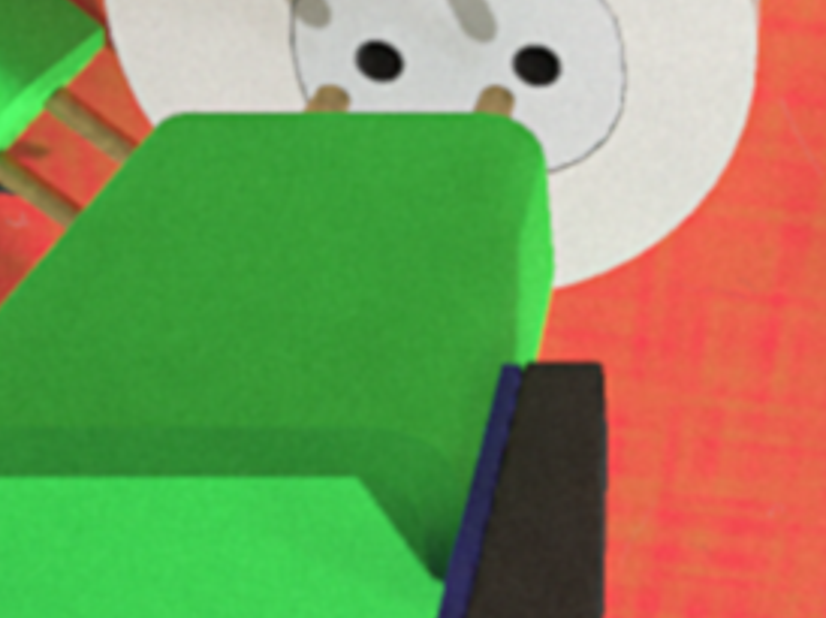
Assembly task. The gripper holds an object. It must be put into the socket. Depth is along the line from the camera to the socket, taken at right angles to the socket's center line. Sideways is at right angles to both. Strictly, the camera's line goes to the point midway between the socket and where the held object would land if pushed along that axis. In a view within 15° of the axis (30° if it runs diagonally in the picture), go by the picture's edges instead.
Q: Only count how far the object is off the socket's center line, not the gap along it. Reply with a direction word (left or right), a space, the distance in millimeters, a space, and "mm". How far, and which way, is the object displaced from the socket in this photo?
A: left 2.2 mm
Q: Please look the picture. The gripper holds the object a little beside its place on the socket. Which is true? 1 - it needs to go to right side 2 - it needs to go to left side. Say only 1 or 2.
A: 1
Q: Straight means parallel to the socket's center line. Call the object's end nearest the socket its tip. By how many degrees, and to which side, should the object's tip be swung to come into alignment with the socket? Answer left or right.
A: 3 degrees, right
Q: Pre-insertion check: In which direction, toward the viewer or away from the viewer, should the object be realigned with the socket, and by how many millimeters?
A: Toward the viewer, 3.5 mm
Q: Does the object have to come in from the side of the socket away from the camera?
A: Yes
